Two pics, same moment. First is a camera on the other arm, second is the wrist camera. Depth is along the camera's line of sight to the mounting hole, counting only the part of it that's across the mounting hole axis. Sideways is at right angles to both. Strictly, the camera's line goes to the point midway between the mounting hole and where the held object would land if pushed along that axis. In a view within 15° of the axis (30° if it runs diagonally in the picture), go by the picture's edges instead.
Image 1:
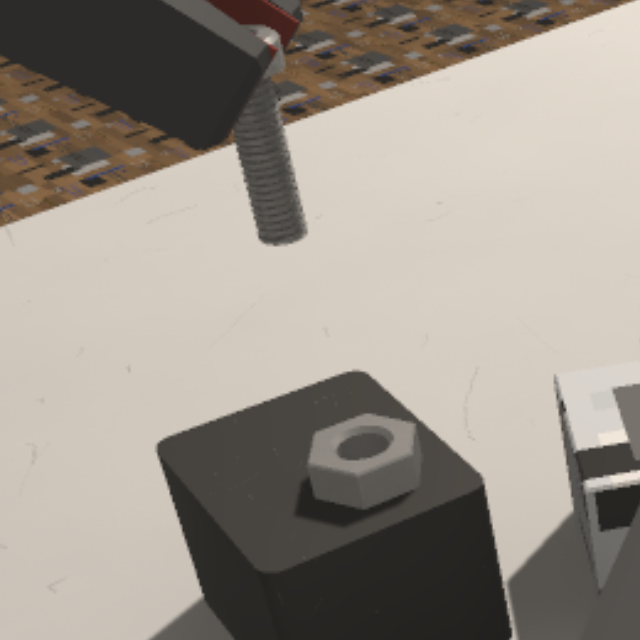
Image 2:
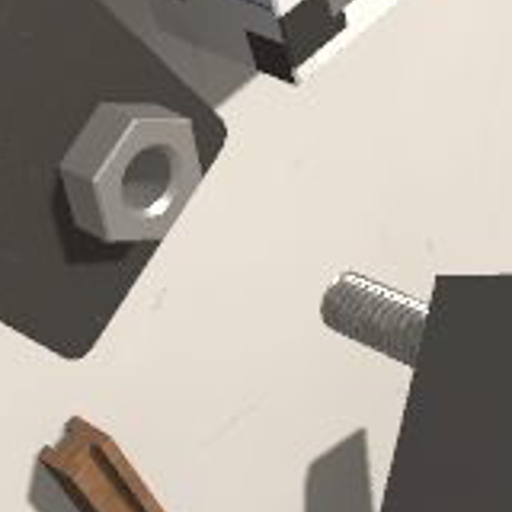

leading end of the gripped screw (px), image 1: [283, 236]
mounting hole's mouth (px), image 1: [361, 442]
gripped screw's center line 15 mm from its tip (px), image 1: [262, 147]
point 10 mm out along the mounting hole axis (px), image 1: [350, 394]
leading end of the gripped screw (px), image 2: [341, 299]
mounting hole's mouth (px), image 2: [151, 181]
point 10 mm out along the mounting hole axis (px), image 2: [201, 204]
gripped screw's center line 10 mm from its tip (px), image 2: [400, 326]
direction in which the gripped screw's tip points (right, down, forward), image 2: [-0.78, -0.33, 0.53]
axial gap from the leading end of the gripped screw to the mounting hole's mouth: 40.3 mm
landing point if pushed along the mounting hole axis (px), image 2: [125, 195]
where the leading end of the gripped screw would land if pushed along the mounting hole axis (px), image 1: [335, 444]
